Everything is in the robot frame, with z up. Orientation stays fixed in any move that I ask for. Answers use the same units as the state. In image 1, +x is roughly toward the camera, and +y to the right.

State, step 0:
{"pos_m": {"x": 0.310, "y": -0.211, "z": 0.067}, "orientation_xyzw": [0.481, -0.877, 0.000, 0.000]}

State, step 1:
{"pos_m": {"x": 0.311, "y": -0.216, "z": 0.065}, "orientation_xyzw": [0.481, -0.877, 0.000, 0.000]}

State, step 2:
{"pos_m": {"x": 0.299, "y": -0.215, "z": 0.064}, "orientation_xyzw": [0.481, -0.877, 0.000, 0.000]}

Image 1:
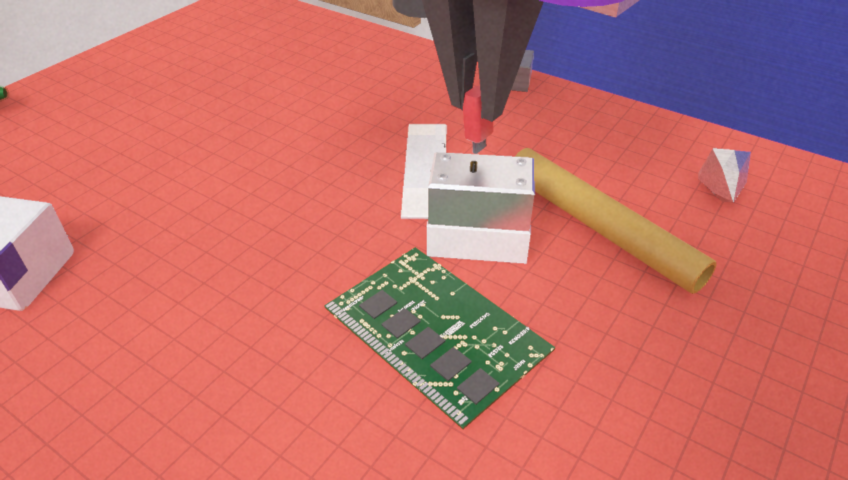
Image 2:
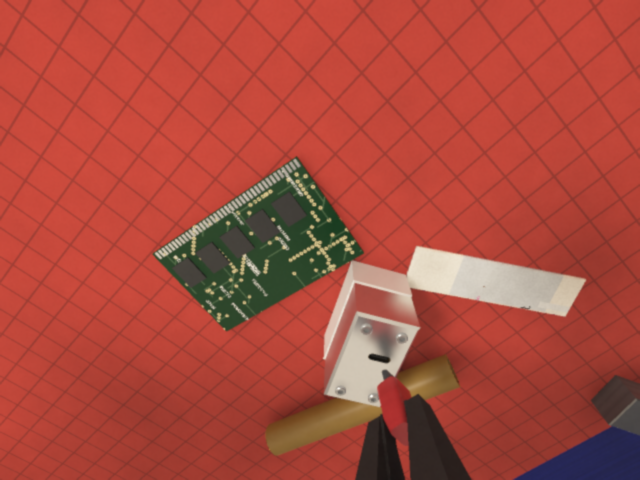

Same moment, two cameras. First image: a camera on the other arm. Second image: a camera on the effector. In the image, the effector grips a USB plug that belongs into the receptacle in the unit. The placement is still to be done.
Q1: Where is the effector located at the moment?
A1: {"x": 0.299, "y": -0.215, "z": 0.064}

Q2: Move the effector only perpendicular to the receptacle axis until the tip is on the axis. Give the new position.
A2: {"x": 0.303, "y": -0.217, "z": 0.064}
